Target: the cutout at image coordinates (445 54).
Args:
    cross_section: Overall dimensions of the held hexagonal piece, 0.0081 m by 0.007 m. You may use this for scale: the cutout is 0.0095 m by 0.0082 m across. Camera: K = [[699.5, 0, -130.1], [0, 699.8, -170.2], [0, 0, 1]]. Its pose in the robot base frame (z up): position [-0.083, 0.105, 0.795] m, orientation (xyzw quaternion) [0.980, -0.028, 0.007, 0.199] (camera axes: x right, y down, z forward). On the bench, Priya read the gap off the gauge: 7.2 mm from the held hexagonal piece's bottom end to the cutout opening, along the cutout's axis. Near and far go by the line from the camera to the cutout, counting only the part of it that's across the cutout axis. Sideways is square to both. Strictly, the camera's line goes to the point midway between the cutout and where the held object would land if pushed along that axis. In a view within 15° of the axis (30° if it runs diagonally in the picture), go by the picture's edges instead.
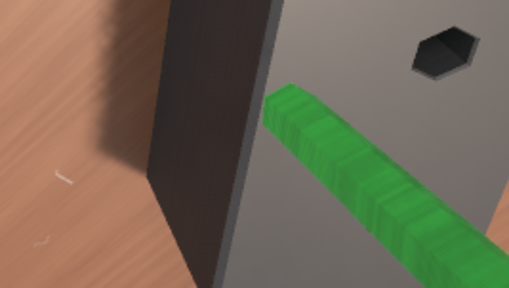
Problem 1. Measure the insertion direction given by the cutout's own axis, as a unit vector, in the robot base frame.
[0.00, 0.00, -1.00]
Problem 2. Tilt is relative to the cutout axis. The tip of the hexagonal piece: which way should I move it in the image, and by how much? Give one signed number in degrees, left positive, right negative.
-10°
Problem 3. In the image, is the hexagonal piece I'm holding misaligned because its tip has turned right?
No
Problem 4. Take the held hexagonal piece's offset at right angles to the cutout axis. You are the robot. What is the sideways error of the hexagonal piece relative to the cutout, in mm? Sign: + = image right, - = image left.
-21 mm
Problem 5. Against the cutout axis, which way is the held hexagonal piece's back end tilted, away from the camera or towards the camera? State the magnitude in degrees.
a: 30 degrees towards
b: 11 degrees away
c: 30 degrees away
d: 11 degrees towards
d
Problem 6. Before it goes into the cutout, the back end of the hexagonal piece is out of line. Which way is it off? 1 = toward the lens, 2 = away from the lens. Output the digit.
1
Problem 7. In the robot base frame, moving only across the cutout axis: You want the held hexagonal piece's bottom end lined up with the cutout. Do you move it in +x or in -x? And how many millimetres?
+x, 27 mm
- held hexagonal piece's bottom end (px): (288, 109)
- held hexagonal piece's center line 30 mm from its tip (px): (475, 279)
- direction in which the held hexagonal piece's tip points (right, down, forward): [-0.01, -0.15, 0.99]
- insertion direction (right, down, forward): [-0.02, -0.39, 0.92]
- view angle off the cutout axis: 54 degrees
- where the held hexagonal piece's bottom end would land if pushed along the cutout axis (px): (260, 72)
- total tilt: 14 degrees
